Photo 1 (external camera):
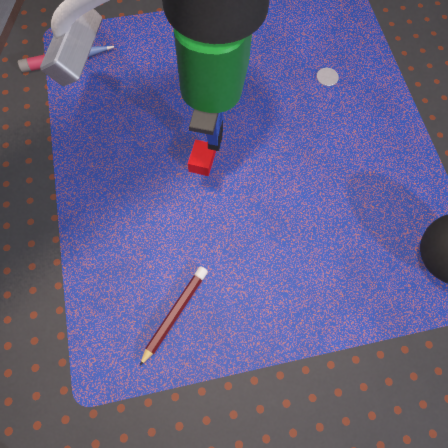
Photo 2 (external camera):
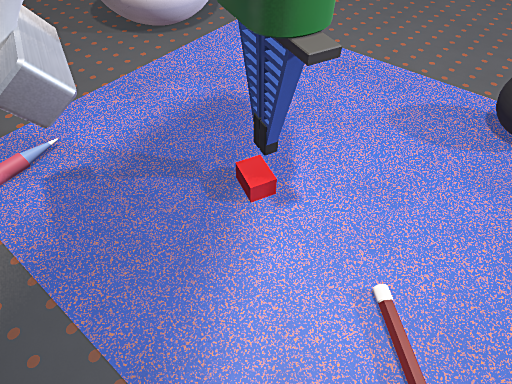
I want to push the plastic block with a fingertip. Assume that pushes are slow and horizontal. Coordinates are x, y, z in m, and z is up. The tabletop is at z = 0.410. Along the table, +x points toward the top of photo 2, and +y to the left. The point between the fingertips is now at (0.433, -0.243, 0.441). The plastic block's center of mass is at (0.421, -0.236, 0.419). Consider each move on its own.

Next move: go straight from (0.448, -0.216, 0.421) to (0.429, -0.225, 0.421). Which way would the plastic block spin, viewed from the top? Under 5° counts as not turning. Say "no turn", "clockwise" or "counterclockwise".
counterclockwise

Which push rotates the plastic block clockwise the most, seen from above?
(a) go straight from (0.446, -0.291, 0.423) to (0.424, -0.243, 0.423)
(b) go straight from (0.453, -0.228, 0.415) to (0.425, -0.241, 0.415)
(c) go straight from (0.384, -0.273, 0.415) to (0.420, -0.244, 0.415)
(b)

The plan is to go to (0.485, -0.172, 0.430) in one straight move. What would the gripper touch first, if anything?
Nothing
